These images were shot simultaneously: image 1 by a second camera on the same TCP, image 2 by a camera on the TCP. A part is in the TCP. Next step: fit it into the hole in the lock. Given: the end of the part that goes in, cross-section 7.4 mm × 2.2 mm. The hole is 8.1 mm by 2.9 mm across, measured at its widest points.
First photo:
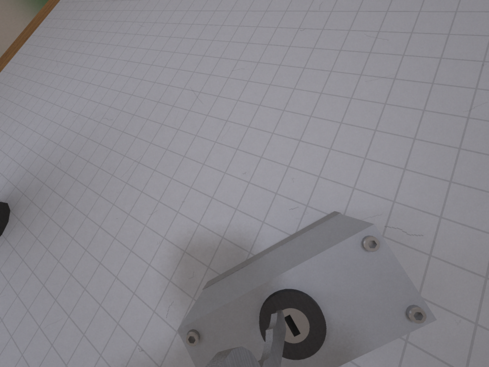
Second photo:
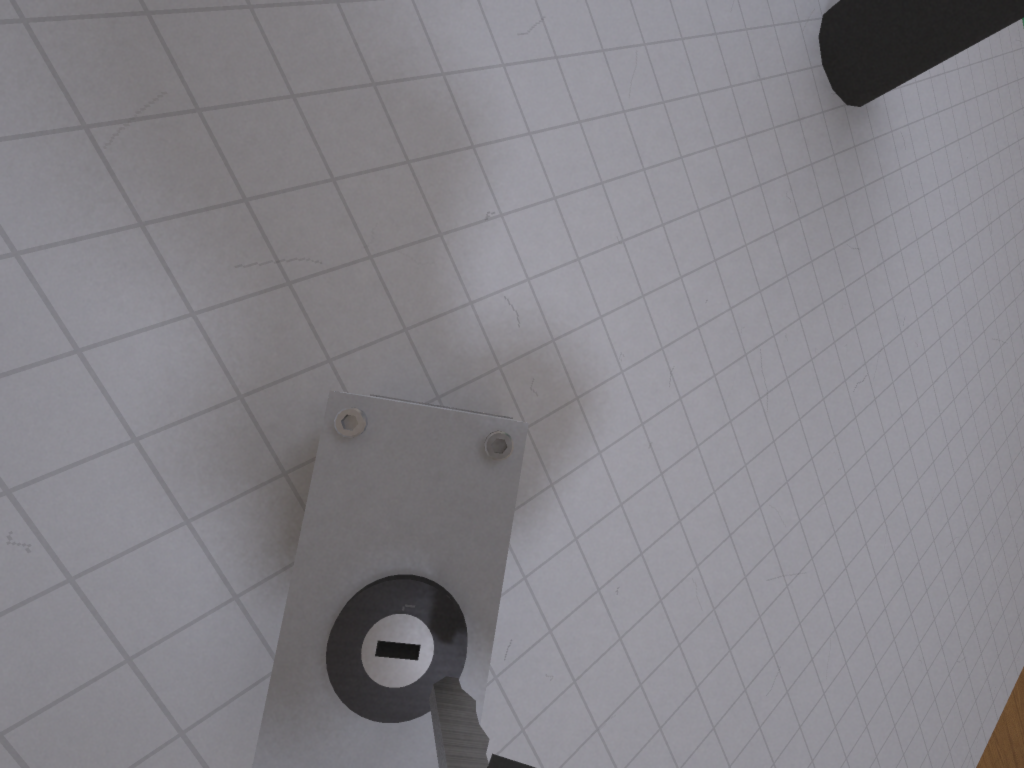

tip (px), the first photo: [280, 313]
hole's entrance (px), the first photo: [292, 325]
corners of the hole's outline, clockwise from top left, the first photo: [283, 317], [289, 314], [300, 333], [294, 336]
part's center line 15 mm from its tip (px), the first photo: [273, 342]
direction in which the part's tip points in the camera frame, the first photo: [0.32, 0.12, 0.94]
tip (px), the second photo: [450, 684]
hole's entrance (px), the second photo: [398, 650]
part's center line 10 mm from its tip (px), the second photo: [459, 723]
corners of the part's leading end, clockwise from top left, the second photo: [446, 676], [458, 678], [454, 692], [442, 690]
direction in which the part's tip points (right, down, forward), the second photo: [-0.29, 0.17, 0.94]
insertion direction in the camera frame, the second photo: [-0.11, 0.06, 0.99]
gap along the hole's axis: 0.7 cm
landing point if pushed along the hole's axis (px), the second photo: [452, 656]
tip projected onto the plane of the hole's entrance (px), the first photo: [278, 301]
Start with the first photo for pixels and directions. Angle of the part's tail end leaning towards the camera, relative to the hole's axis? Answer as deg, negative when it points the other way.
+6
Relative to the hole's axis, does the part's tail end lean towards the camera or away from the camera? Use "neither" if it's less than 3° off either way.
towards
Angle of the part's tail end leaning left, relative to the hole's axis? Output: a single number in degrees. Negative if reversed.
+11
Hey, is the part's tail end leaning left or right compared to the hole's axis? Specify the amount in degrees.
left, 11°
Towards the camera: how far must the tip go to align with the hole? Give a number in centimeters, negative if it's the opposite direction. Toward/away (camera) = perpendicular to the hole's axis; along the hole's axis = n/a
-1.0
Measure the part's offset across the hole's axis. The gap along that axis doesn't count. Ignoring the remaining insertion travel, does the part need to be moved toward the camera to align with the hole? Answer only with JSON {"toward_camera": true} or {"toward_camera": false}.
{"toward_camera": false}
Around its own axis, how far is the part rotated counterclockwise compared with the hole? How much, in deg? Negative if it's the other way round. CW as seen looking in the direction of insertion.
-8
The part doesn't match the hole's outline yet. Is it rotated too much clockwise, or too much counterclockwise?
It's rotated too much clockwise.
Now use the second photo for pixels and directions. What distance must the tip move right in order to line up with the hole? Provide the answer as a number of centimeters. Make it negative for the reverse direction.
-1.0
